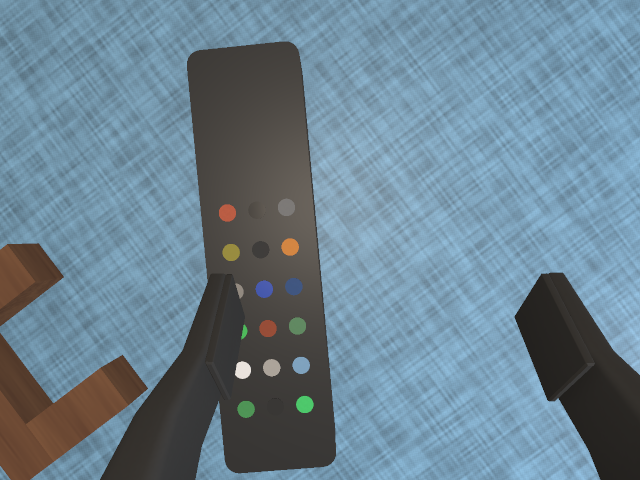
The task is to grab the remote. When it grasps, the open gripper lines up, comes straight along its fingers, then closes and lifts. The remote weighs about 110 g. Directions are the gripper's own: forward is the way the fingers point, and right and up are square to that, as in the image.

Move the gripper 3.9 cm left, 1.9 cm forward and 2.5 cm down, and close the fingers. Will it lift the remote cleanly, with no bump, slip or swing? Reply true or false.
true

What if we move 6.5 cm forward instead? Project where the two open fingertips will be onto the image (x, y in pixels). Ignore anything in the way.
[263, 174] and [471, 172]

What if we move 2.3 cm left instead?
[167, 296] and [451, 295]
